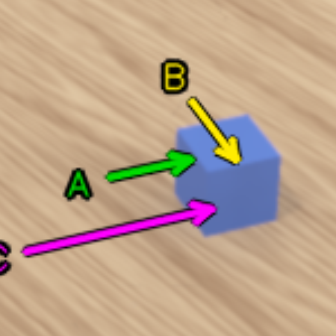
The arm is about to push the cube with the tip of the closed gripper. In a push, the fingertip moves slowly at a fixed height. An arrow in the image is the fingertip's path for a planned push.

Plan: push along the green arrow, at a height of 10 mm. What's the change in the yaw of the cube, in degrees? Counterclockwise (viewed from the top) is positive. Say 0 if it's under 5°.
-29
